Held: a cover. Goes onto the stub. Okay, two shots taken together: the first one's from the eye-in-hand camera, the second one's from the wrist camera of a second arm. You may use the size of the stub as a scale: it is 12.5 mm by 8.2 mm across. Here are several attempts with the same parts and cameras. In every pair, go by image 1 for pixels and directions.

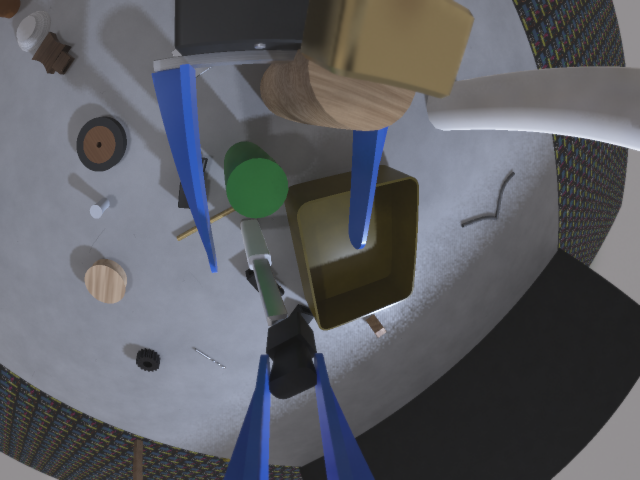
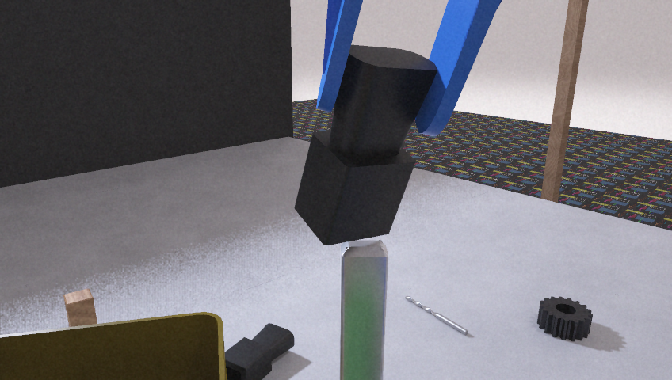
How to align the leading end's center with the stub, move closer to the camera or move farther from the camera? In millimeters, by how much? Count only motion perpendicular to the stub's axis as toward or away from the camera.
Closer, 4.5 mm

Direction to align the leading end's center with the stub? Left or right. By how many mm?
Left, 5.1 mm

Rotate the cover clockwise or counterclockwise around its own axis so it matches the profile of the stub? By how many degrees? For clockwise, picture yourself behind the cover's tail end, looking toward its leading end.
Clockwise, 32 deg

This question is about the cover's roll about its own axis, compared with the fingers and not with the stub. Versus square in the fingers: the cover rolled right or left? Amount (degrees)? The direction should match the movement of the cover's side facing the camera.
Left, 32 deg

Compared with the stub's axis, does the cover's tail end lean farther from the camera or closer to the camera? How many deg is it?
Closer, 16 deg

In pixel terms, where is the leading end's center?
(290, 330)

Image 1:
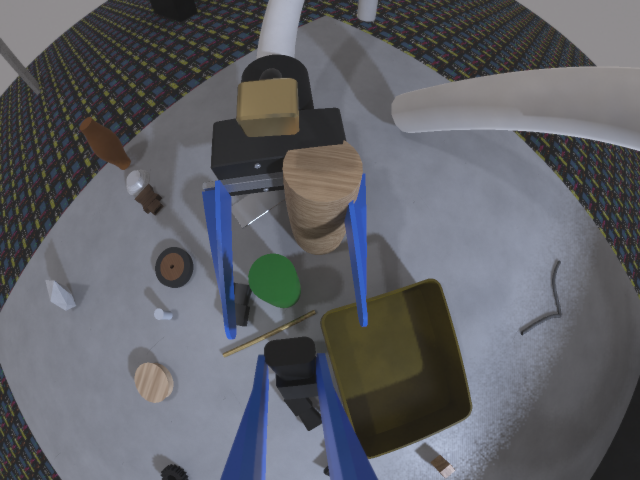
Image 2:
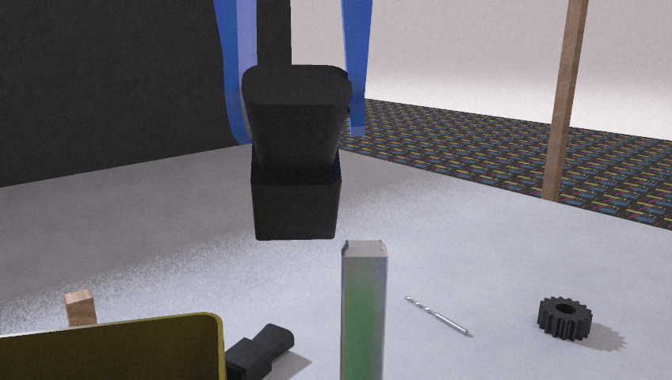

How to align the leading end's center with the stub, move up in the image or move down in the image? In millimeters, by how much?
Up, 7.9 mm

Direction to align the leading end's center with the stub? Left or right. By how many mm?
Left, 19.5 mm

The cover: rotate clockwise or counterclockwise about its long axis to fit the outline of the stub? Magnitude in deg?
Clockwise, 4 deg

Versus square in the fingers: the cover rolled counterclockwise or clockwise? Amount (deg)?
Counterclockwise, 2 deg

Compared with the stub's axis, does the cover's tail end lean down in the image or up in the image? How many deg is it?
Up, 31 deg

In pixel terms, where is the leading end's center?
(301, 384)
